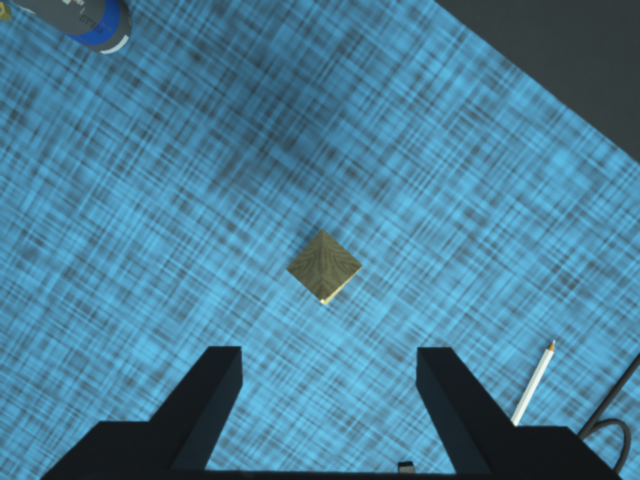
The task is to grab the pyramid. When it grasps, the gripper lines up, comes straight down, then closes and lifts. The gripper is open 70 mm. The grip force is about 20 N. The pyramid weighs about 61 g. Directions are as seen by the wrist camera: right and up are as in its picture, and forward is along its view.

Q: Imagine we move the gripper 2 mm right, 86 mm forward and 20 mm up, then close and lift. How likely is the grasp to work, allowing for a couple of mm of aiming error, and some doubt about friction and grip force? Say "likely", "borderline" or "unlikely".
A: borderline
